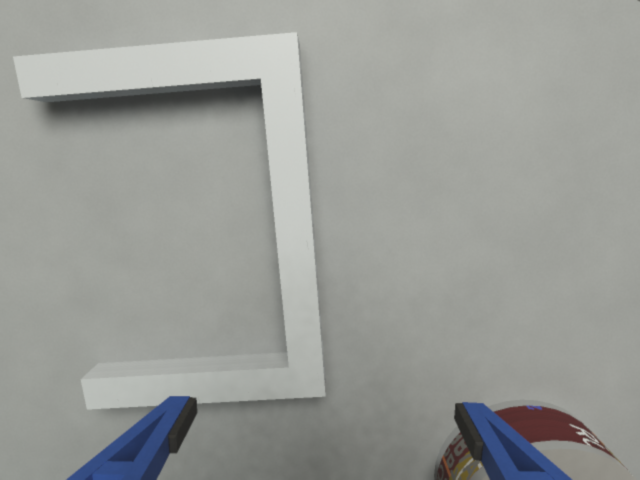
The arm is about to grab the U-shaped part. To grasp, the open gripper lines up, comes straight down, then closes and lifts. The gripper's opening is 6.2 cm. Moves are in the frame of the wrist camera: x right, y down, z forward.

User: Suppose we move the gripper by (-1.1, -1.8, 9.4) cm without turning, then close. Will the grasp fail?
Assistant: No.

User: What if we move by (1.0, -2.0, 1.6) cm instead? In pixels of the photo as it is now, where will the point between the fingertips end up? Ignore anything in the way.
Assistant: (361, 314)

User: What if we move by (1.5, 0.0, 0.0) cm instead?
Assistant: (385, 407)
